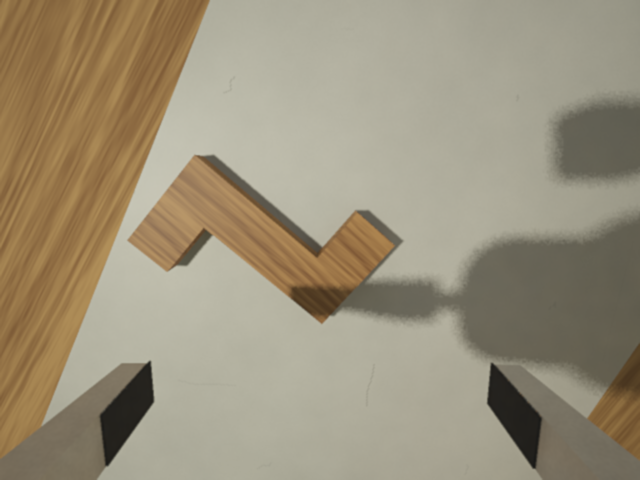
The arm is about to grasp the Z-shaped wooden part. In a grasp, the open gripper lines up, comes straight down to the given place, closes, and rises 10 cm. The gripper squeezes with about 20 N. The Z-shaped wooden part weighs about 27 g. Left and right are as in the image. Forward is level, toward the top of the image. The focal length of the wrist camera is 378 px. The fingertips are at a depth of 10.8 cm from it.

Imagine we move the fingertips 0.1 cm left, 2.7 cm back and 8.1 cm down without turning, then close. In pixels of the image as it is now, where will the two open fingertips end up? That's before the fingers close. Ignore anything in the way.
[225, 342] and [413, 342]

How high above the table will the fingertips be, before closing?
0.8 cm

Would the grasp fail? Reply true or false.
true
